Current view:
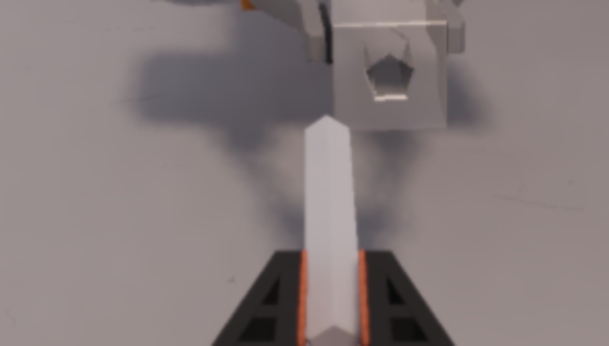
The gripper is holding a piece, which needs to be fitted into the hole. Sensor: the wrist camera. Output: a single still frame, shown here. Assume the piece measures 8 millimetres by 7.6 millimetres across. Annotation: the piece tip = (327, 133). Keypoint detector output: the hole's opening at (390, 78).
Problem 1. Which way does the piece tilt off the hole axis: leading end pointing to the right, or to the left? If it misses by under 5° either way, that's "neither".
neither
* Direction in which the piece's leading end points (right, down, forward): [-0.02, -0.44, 0.90]
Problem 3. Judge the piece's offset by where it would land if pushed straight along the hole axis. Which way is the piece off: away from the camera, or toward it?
away
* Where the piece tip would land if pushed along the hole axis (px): (327, 101)
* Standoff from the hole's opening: 14.6 mm
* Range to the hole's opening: 21.0 cm
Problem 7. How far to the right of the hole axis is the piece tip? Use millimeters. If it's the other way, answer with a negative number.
-12.4
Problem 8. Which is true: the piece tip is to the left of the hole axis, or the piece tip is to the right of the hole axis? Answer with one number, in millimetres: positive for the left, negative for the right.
12.4
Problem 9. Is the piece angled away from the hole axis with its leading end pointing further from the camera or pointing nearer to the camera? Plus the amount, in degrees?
Nearer, 8°
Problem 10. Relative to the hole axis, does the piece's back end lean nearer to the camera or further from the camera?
Further
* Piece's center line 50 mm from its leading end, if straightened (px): (325, 289)
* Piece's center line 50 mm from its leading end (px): (334, 327)
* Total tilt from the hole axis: 8°
